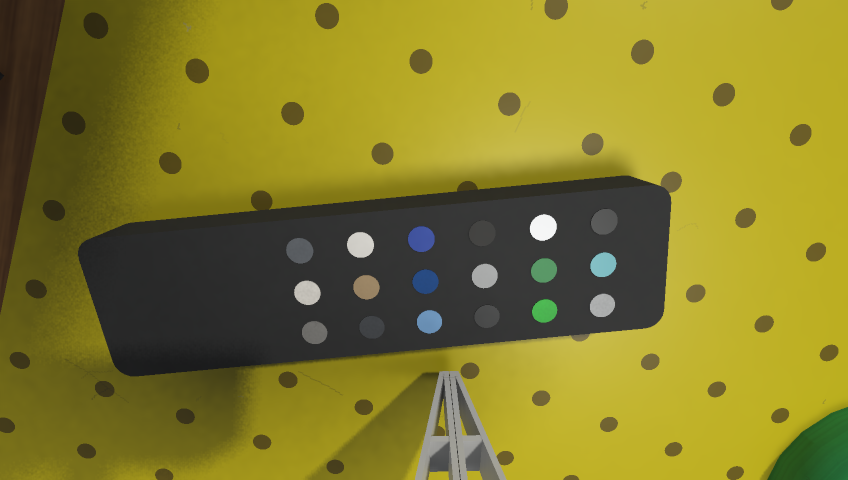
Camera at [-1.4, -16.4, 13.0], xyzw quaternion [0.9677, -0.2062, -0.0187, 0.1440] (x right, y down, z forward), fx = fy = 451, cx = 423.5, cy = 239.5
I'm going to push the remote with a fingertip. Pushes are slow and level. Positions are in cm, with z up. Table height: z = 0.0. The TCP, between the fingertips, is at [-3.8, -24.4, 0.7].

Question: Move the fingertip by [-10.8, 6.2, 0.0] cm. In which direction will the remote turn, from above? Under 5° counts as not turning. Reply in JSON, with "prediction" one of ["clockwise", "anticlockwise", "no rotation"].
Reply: {"prediction": "no rotation"}
